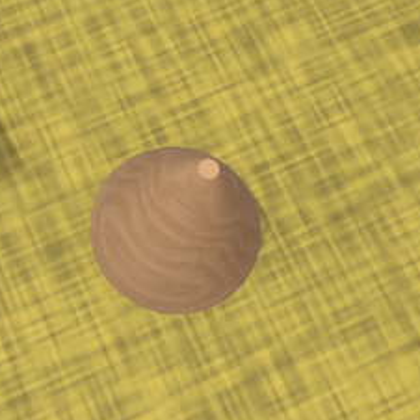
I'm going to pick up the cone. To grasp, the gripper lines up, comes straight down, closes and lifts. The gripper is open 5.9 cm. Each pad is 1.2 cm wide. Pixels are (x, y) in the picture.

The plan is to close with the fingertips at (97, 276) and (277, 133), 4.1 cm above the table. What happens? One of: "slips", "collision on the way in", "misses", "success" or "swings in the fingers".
success
